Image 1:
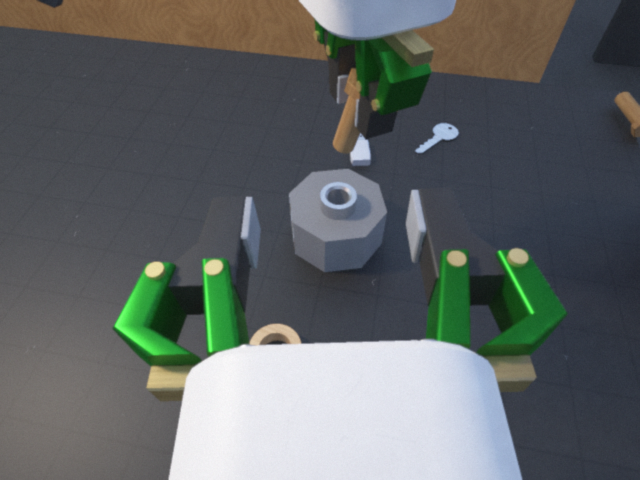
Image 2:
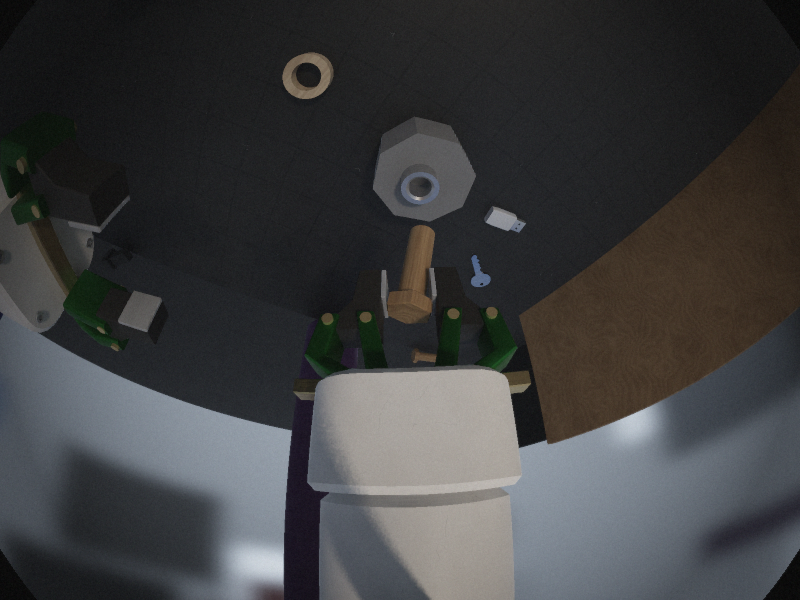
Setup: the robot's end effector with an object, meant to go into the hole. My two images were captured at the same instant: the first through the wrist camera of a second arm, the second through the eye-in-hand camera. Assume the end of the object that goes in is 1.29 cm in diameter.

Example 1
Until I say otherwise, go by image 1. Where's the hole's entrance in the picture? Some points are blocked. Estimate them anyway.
[338, 195]
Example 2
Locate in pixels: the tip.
[343, 146]
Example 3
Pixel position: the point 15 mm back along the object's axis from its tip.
[349, 128]
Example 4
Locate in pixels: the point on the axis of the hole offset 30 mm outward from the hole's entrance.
[340, 161]
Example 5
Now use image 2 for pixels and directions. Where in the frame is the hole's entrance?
[420, 188]
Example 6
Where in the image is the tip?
[422, 231]
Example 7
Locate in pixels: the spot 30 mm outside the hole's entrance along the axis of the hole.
[423, 216]
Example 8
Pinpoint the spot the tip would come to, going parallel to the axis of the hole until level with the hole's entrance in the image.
[418, 189]
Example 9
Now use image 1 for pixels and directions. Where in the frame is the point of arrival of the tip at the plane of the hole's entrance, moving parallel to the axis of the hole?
[340, 196]
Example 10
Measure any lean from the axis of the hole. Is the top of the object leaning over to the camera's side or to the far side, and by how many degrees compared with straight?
To the camera's side, 6.2 degrees.
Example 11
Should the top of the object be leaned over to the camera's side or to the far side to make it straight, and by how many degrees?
To the far side, 6.2 degrees.
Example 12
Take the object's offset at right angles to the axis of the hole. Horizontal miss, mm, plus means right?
1 mm
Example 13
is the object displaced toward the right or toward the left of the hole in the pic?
toward the right
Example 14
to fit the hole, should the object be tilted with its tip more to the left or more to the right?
right
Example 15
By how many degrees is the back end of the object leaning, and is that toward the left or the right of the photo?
12.5°, toward the right.
